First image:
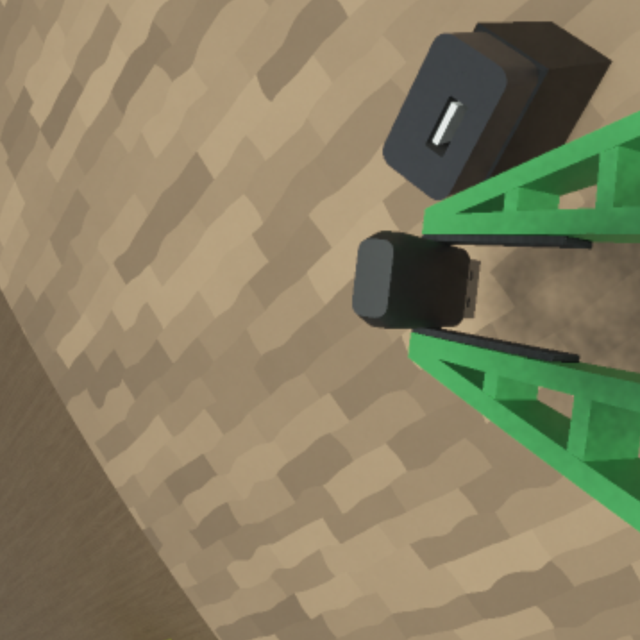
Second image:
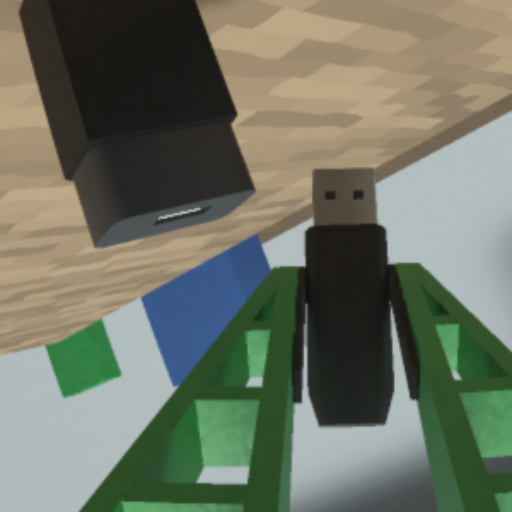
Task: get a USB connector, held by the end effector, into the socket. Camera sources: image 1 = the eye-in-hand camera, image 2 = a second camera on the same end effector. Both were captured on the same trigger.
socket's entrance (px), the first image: x=446, y=126
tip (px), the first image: x=467, y=288
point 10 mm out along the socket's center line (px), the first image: x=419, y=133
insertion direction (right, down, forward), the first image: [0.54, -0.25, 0.81]
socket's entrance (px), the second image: x=183, y=215
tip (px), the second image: x=343, y=172
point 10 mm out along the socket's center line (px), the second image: x=199, y=261
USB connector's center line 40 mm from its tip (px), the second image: x=350, y=380
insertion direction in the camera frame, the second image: [-0.37, -0.91, 0.18]
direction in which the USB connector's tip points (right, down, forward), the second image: [-0.03, -0.92, 0.39]
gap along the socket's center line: 0.005 m
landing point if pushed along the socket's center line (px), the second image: x=334, y=150
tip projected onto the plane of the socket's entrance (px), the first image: x=478, y=282

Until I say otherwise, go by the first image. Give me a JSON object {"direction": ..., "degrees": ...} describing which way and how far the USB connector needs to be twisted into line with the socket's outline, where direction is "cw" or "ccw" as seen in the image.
{"direction": "cw", "degrees": 32}

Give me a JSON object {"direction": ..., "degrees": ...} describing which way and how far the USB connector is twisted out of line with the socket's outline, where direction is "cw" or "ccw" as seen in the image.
{"direction": "ccw", "degrees": 32}

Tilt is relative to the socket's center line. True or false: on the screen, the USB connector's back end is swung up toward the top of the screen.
True

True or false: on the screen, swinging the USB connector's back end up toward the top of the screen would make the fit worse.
True

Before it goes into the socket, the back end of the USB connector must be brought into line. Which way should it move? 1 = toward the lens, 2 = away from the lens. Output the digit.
2

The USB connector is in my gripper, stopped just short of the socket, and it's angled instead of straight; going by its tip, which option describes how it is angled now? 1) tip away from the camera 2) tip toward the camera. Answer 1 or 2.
1

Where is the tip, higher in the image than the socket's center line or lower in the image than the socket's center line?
lower
